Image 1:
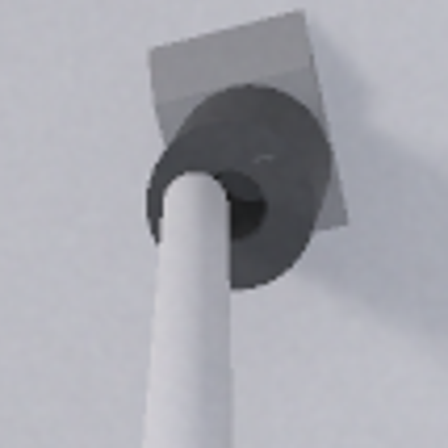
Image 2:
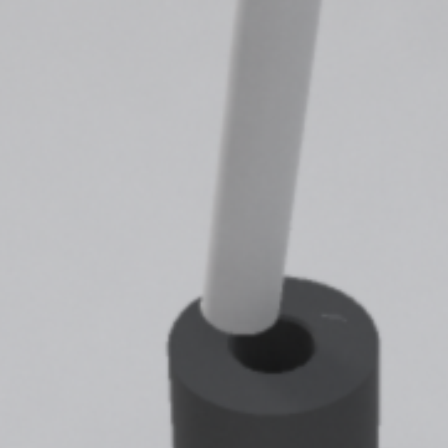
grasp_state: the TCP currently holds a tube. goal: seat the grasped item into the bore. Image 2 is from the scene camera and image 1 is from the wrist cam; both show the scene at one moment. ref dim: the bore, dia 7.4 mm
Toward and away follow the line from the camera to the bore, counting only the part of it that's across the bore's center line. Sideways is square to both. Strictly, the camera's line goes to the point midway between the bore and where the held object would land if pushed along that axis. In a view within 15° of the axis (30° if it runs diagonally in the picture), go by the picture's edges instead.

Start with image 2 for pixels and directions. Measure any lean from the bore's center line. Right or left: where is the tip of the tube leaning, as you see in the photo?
left

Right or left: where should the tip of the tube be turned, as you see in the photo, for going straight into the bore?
right

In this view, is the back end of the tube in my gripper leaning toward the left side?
No

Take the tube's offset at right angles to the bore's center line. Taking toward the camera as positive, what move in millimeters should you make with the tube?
2 mm

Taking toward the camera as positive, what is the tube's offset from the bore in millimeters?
-2 mm

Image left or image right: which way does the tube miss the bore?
Image left

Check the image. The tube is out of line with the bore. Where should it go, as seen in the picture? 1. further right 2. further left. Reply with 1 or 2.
1

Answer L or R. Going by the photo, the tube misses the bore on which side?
L

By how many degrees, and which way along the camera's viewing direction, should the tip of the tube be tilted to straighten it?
3° toward the camera

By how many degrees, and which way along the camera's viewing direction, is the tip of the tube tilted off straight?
3° away from the camera

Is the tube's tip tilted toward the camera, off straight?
No.
